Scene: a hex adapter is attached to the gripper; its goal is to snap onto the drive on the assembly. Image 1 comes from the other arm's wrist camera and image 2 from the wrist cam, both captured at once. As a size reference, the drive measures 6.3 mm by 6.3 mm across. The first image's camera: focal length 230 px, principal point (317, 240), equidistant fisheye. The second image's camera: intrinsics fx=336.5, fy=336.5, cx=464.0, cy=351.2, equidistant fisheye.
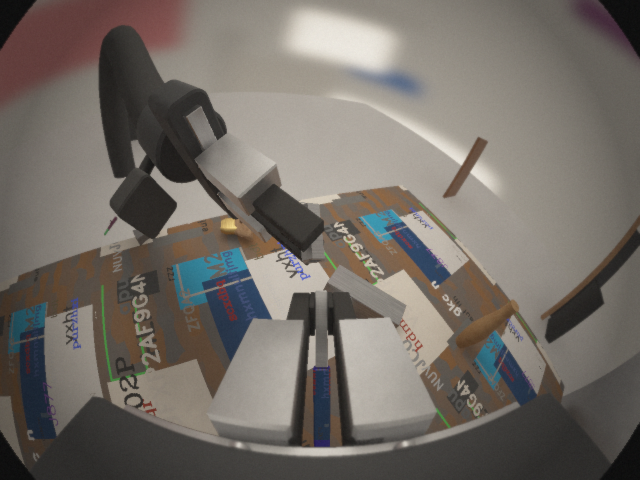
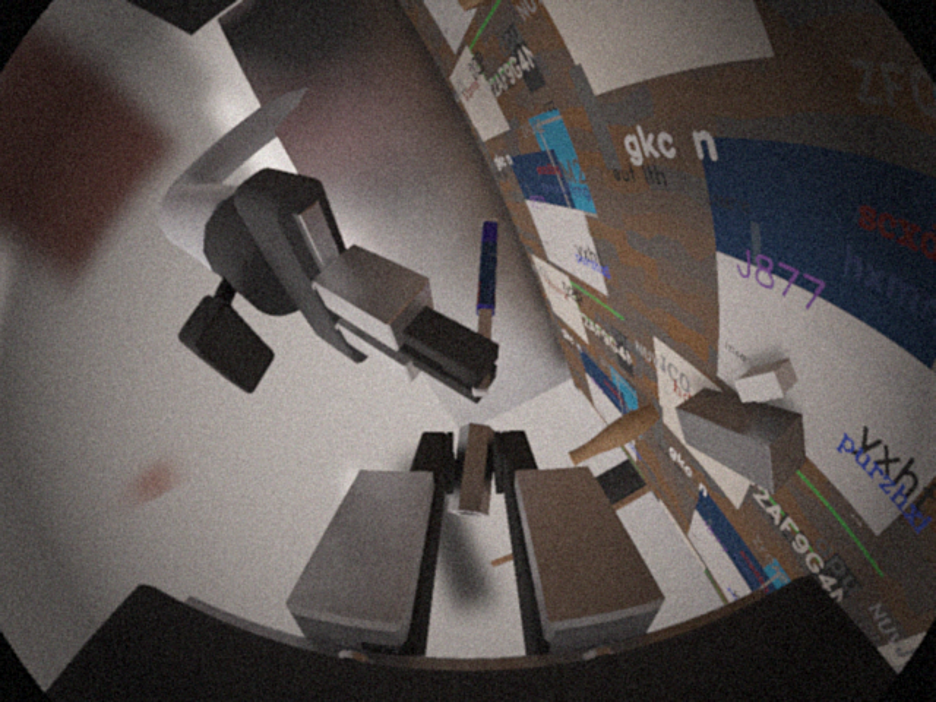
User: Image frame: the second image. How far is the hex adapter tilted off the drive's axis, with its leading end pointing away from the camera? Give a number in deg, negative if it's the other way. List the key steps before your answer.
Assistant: If it were straight, the hex adapter would be seen about 73° from end-on
It's seen about 68° from end-on
Its tail end leans 73 - 68 = 5° nearer to the camera, so its leading end points further from the camera
Final answer: 5
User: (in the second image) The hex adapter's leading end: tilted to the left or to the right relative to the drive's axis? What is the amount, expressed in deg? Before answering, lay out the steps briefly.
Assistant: Leading end at (478, 429)
30 mm back along its center line: (468, 508)
If it were straight, that would be at (472, 509)
The difference has a component of 3.4 px to the left
At about 2.9 px/mm, that's 3.4 / 2.9 = 1.2 mm
Its tail end leans asin(1.2 / 30) = 2° that way, so its leading end points to the right
Final answer: Right, 2°
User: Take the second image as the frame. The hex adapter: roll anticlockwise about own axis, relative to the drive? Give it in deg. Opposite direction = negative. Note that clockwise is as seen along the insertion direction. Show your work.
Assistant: Across its leading end, its midline runs from (464, 431) to (493, 428)
Matched to the drive, that would run from (462, 428) to (494, 431)
So it's rolled about 26° anticlockwise
Final answer: 26
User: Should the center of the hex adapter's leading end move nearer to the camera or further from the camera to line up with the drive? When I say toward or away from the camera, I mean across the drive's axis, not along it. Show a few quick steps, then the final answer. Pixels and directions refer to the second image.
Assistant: The second image: leading end at (478, 429), drive at (480, 394)
The first image: leading end at (314, 261), drive at (321, 290)
Let g be the gap along the axis, d the offset away from the second image's camera, and s the offset to the right in the second image
s ≈ 0.2 mm
In the second image it looks 13.4 mm out along the axis: 0.92 g + 0.39 d = 13.4
In the first image it looks -3.8 mm across the axis (right is positive): 1.0 d + 0.02 s = -3.8
Solving: g = 16.2 mm, d = -3.8 mm
Final answer: Further
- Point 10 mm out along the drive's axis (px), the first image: (321, 272)
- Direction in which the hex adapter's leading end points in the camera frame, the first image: [0.10, 0.96, -0.26]
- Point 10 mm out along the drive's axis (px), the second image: (478, 417)
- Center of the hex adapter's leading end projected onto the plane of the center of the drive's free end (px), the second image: (481, 390)
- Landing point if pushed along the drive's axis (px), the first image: (314, 290)
